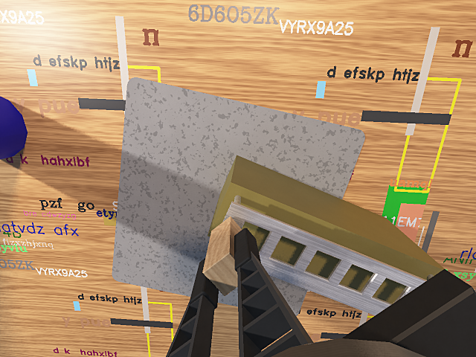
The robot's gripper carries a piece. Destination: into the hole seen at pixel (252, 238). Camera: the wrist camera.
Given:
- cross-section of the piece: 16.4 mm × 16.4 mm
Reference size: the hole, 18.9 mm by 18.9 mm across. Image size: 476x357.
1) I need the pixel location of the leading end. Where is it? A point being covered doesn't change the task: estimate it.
(228, 232)
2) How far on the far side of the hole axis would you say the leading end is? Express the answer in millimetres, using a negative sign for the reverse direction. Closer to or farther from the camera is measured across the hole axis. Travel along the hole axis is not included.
-5.3
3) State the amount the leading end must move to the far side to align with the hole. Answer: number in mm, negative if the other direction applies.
+5.3
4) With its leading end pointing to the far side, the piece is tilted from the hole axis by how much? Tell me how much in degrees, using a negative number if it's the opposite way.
+7
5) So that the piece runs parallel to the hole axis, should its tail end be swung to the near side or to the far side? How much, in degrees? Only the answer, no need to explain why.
far side, 7 deg
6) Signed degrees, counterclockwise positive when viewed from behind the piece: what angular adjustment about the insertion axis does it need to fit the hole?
+28
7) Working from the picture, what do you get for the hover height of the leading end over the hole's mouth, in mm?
3.2 mm
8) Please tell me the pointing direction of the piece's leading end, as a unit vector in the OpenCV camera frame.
[-0.02, -0.18, 0.98]
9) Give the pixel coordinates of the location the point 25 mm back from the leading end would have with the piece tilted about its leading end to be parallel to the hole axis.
(225, 254)
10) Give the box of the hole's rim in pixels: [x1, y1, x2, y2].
[234, 222, 270, 253]
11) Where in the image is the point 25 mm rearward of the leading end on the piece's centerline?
(228, 249)
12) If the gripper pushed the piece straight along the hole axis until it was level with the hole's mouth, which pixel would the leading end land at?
(229, 229)
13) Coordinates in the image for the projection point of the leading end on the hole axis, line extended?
(252, 240)
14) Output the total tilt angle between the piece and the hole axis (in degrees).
8 deg
